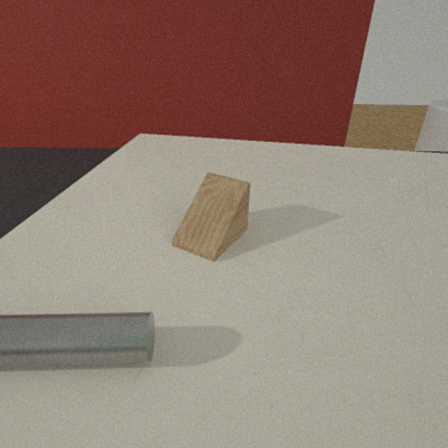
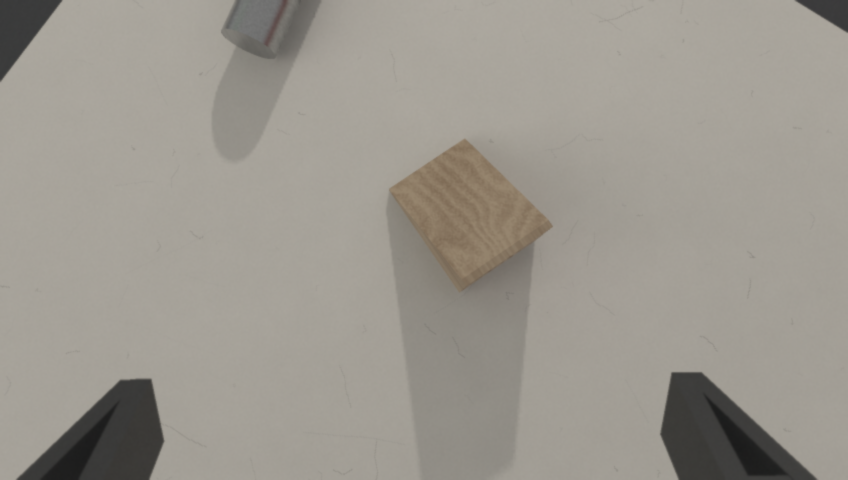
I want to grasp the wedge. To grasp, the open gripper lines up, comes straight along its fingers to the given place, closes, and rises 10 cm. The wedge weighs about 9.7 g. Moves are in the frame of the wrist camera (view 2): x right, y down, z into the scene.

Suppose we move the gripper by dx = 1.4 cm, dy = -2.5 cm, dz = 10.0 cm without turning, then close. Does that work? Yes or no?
Yes
